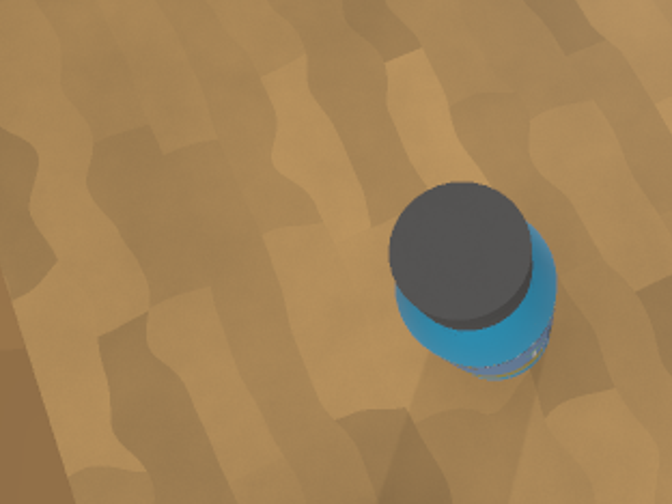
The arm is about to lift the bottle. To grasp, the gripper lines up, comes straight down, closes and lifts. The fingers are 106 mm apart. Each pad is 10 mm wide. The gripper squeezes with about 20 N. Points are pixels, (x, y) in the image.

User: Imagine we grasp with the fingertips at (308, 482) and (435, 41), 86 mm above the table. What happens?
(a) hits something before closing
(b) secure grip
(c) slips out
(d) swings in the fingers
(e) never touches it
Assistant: e
